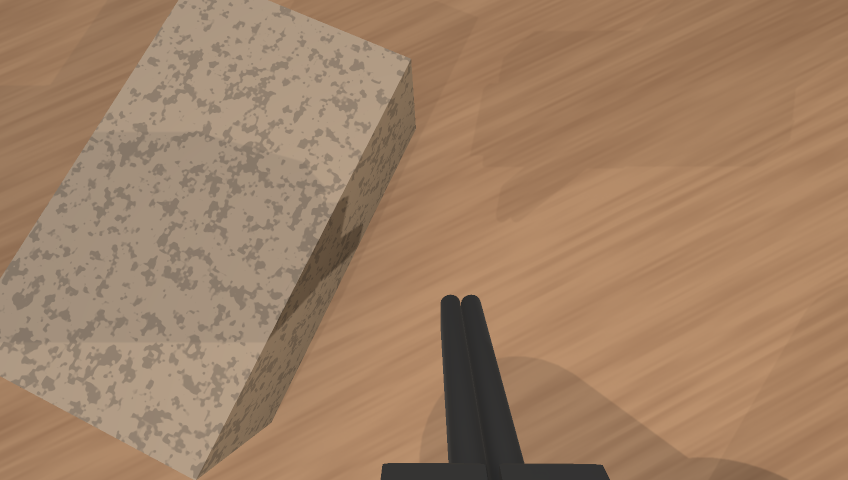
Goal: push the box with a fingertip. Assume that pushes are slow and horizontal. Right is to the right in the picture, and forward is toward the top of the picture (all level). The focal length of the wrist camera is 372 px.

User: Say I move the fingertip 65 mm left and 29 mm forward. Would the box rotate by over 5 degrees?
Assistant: No

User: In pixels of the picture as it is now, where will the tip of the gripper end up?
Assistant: (258, 223)

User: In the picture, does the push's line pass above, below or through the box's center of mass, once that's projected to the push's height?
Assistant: Through it
